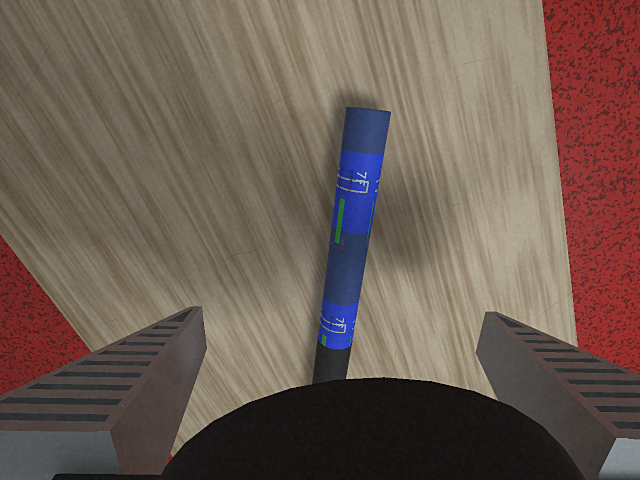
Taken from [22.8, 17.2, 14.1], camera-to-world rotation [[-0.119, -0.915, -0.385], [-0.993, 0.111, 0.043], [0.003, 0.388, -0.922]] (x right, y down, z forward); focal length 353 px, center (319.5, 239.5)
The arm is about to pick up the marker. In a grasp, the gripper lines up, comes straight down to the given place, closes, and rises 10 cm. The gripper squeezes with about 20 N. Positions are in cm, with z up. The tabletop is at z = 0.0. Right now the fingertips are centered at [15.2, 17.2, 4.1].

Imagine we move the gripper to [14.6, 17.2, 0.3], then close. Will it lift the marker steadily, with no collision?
Yes.

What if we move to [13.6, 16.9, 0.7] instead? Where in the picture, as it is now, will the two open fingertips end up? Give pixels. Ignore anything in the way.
[244, 309] and [454, 312]

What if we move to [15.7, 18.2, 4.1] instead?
[172, 318] and [452, 322]
